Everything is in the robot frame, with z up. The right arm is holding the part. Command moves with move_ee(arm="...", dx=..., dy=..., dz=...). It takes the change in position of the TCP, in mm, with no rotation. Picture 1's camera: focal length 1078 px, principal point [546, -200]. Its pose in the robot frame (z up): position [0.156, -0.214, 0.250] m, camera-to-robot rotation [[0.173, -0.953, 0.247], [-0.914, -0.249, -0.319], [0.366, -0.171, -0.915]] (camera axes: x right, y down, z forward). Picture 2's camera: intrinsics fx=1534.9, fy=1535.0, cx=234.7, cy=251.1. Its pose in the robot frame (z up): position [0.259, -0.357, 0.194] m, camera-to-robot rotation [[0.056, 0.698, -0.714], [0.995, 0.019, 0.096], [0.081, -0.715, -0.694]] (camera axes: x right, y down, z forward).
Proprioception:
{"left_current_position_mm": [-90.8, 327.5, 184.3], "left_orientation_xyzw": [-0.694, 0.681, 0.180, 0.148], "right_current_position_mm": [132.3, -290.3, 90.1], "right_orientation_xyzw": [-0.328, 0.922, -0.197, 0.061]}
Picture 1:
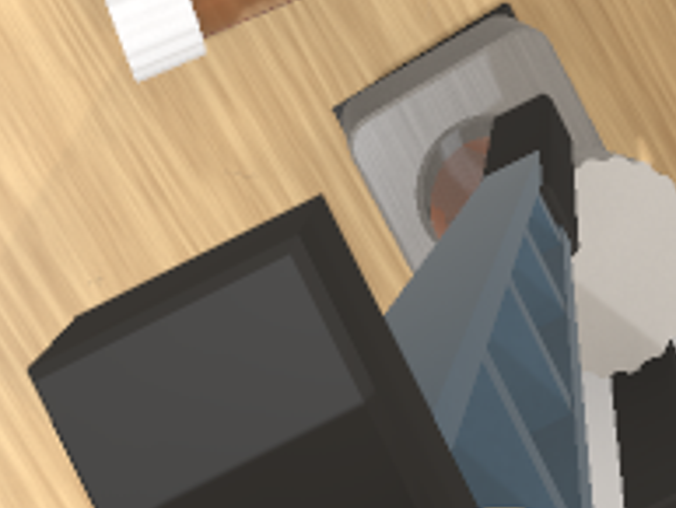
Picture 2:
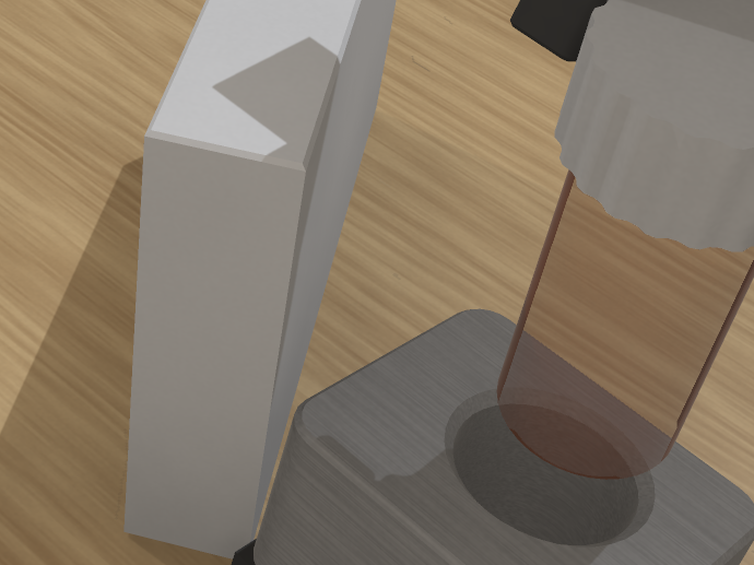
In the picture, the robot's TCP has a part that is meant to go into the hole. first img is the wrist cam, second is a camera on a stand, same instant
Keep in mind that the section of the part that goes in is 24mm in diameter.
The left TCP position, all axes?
[-90.8, 327.5, 184.3]

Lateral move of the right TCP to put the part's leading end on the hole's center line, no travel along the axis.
move_ee(arm="right", dx=0.2, dy=-1.7, dz=0.2)
